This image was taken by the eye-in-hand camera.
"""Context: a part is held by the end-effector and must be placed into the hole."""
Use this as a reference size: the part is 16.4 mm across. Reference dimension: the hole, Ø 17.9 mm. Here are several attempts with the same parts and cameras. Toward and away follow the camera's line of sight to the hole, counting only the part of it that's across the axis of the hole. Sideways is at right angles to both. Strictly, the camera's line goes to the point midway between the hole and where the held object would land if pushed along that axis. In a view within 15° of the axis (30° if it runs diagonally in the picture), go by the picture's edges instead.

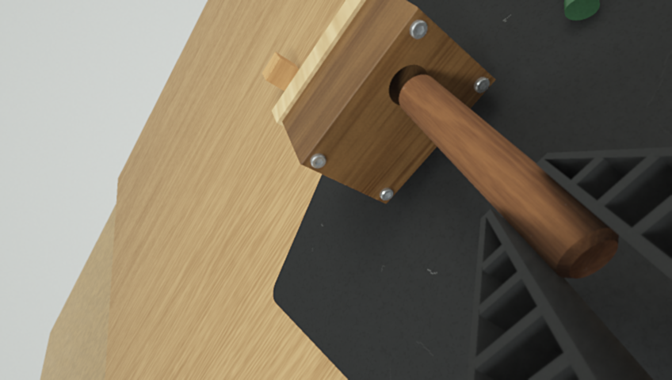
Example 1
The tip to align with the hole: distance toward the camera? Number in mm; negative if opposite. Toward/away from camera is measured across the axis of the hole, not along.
0.0
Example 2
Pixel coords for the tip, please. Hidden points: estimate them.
(416, 92)
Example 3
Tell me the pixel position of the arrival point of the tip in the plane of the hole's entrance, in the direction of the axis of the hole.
(408, 85)
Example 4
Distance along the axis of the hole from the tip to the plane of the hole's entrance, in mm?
6.6 mm

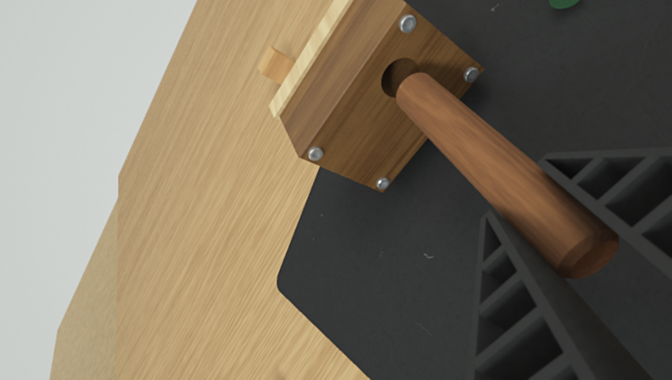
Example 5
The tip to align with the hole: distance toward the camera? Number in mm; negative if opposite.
-2.2
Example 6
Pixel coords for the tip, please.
(413, 90)
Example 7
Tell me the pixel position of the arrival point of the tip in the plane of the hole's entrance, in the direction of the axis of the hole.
(397, 75)
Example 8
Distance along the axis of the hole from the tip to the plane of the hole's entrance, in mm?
14.7 mm

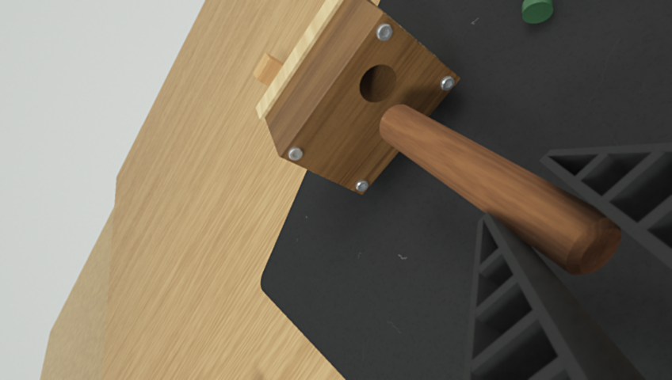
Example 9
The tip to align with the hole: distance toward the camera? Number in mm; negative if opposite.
+3.3
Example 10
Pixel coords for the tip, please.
(394, 122)
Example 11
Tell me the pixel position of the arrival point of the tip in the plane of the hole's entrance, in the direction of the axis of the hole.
(373, 97)
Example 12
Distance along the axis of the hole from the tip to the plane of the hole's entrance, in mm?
24.2 mm
